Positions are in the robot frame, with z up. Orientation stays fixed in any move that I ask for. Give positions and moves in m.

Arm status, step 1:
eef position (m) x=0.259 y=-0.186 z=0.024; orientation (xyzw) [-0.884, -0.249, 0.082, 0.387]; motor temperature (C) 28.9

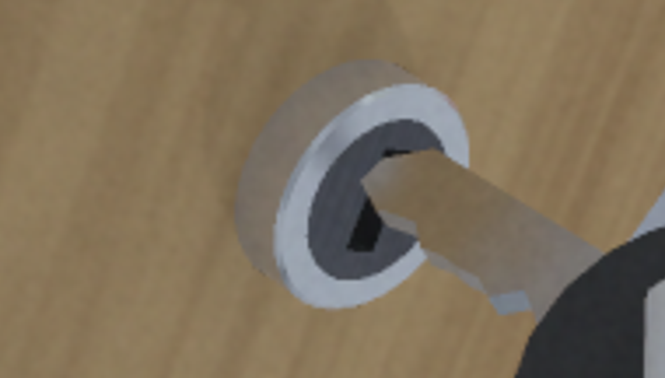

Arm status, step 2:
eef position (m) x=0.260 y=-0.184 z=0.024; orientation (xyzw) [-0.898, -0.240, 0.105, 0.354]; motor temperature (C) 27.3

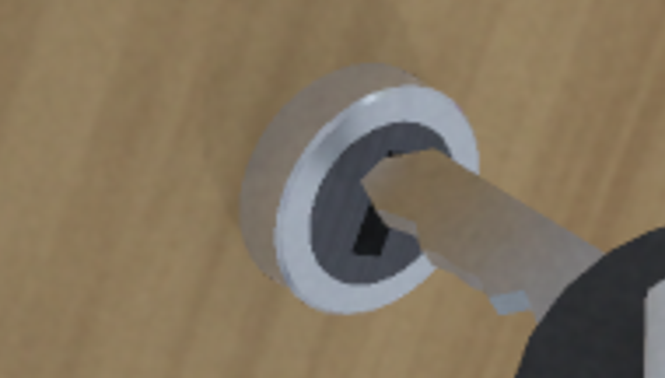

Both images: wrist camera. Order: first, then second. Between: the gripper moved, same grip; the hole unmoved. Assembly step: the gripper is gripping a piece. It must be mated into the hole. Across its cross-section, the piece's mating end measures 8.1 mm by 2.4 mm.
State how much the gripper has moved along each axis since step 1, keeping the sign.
x=0.001 y=0.002 z=0.000
